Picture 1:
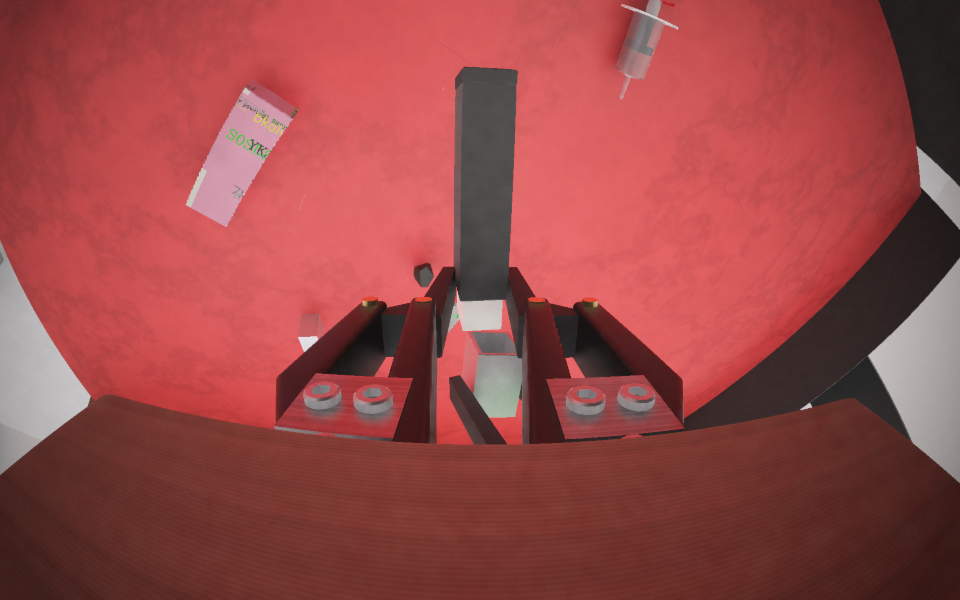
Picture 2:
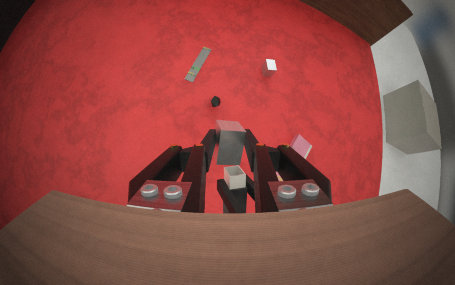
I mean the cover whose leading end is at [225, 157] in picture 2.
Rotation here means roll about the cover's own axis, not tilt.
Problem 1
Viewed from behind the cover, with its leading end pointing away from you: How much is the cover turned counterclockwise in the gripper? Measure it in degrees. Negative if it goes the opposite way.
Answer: 12

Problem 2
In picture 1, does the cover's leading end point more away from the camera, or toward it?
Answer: Toward

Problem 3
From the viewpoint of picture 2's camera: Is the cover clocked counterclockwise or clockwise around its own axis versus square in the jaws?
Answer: Counterclockwise

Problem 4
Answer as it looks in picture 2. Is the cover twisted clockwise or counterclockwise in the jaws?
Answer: Counterclockwise

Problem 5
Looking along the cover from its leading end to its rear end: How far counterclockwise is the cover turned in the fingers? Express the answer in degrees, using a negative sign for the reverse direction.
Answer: -12
